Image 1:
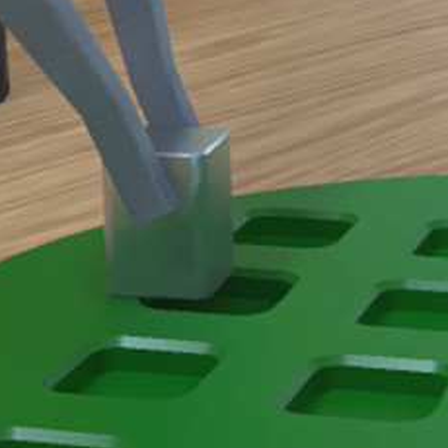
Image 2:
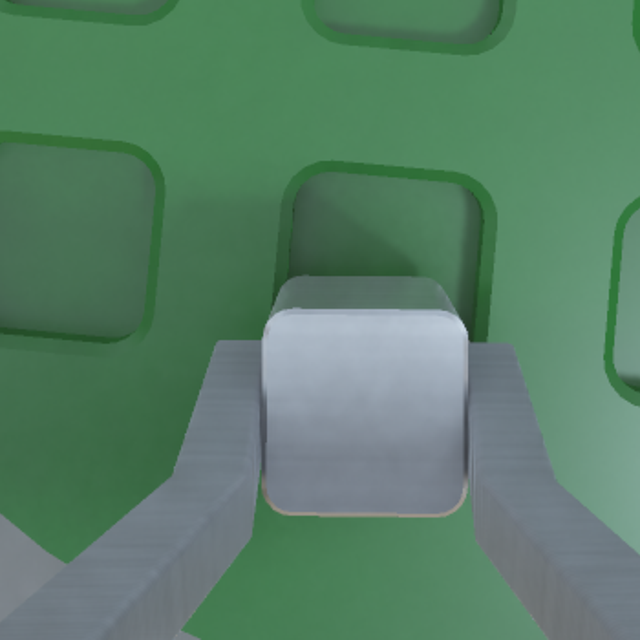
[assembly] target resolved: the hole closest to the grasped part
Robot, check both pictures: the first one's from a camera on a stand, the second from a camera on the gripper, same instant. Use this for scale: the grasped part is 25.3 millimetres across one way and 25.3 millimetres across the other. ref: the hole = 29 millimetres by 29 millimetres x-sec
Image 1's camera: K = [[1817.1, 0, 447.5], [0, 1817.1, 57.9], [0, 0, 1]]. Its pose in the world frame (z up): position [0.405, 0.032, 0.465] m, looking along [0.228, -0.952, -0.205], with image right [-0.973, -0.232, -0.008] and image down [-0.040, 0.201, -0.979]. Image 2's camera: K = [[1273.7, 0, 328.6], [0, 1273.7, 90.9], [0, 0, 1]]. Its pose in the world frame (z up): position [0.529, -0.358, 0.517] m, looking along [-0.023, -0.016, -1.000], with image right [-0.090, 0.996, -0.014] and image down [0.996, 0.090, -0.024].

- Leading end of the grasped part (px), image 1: [172, 281]
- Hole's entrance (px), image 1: [221, 289]
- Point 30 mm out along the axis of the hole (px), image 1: [216, 165]
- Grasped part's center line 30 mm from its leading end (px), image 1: [167, 159]
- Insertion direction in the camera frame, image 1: [0.01, 0.98, 0.21]
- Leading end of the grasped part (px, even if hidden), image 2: [361, 360]
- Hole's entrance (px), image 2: [383, 274]
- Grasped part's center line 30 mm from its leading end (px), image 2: [364, 405]
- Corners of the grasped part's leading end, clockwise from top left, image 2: [281, 279], [442, 280], [441, 442], [280, 440]
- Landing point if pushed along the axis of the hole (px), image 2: [361, 360]
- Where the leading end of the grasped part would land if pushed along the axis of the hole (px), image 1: [172, 282]
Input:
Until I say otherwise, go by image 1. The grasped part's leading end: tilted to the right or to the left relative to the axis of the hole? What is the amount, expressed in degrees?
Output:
0 degrees
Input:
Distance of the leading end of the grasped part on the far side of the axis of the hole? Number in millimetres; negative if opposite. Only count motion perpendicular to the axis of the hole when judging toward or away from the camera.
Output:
6.9
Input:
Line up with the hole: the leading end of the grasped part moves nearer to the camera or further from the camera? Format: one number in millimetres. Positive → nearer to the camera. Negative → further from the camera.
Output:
6.9
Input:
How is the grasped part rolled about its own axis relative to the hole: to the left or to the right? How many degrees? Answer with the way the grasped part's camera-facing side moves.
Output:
Right, 5 degrees
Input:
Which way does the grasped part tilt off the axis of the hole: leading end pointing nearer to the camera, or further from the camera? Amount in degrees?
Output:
0 degrees
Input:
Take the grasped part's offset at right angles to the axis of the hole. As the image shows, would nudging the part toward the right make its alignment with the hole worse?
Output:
No
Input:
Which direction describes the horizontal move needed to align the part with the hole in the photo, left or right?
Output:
Right
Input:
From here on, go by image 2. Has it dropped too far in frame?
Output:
Yes
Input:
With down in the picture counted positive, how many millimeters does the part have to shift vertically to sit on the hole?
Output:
-12.8 mm
